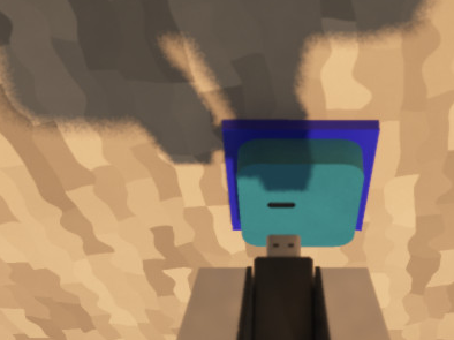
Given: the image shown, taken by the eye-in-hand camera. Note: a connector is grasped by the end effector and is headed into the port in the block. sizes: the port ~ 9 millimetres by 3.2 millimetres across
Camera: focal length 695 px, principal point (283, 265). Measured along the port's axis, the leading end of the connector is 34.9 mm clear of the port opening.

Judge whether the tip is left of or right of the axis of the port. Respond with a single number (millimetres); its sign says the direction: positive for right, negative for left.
0.6
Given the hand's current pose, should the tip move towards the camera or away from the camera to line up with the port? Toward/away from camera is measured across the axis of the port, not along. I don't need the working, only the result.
Away
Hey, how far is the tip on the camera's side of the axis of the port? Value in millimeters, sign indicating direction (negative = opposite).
35.3
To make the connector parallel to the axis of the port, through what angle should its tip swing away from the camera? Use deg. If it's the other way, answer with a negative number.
0
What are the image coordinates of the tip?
(283, 236)
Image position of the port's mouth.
(281, 205)
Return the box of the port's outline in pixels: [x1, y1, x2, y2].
[267, 202, 295, 208]
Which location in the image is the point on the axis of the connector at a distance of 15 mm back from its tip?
(283, 290)
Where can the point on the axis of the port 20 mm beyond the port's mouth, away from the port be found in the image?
(281, 259)
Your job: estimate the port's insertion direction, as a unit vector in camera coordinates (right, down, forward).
[0.00, -0.86, 0.51]
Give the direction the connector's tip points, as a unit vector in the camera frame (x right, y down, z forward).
[0.00, -0.86, 0.51]
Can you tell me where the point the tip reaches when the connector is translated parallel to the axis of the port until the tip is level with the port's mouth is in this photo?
(283, 128)
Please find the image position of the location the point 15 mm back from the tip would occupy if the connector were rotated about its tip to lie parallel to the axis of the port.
(283, 290)
